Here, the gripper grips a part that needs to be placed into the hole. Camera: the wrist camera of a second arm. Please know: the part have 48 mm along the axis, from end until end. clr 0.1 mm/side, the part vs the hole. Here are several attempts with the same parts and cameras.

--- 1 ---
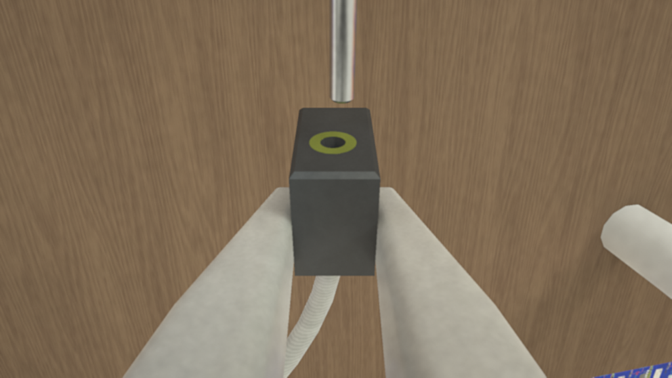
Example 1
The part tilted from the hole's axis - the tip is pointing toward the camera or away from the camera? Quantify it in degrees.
0°
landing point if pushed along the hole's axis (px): (341, 142)

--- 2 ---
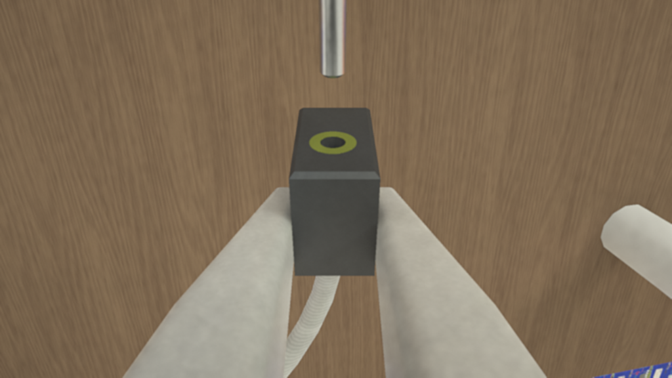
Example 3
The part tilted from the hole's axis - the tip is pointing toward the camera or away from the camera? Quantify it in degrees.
0°
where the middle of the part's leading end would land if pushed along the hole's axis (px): (332, 142)

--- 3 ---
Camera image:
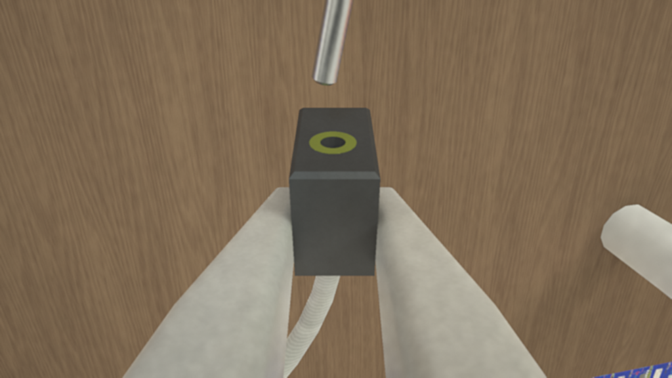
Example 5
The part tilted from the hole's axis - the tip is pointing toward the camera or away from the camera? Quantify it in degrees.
0°
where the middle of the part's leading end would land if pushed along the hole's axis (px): (324, 143)

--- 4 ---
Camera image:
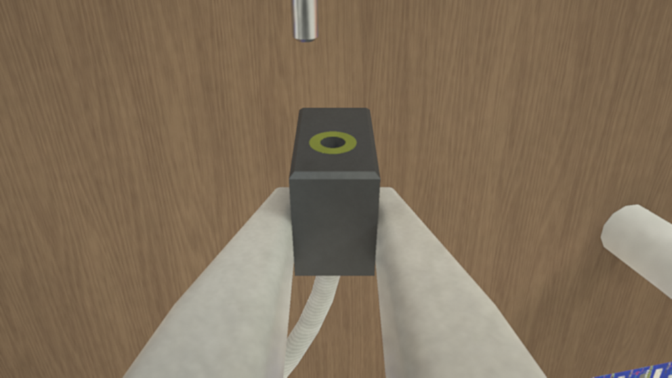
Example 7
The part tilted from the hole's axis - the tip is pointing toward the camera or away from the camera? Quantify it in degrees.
0°
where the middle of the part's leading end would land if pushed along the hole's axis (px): (308, 136)

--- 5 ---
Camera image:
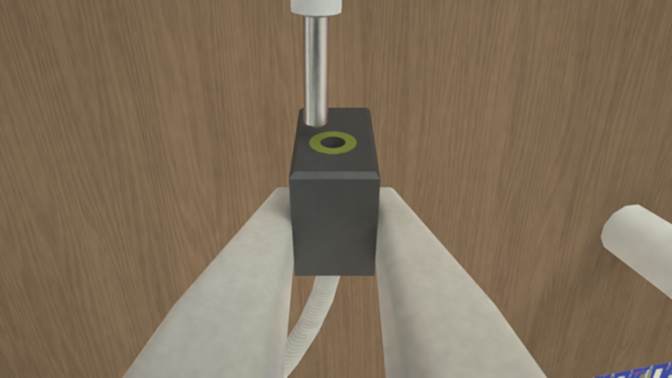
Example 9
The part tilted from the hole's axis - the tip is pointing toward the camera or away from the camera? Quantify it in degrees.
toward, 3°
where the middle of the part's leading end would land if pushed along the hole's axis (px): (316, 138)

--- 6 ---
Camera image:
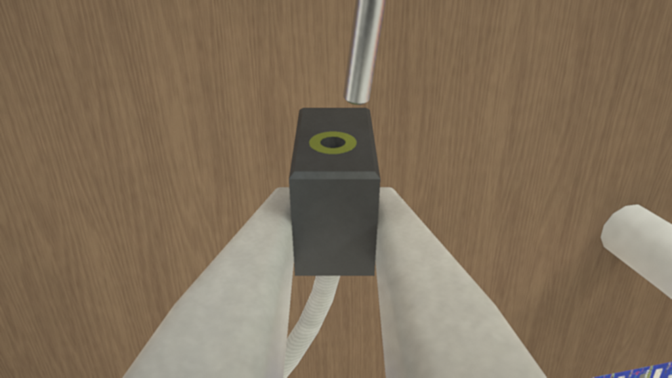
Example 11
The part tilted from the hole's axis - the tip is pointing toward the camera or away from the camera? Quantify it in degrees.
away, 3°
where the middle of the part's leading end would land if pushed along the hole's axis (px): (354, 154)

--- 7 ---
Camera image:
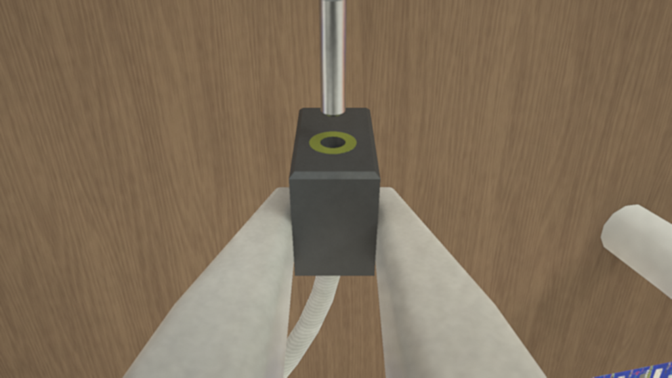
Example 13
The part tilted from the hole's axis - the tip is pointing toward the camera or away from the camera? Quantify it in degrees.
0°
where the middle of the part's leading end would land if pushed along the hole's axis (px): (333, 142)

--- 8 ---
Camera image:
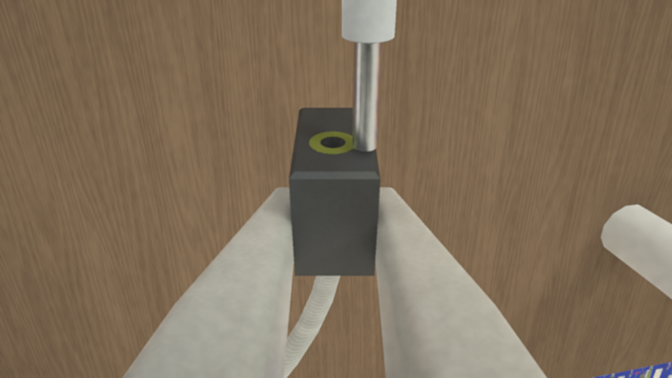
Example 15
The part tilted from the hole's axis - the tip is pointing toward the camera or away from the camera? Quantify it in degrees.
toward, 1°
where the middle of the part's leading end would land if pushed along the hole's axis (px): (364, 149)
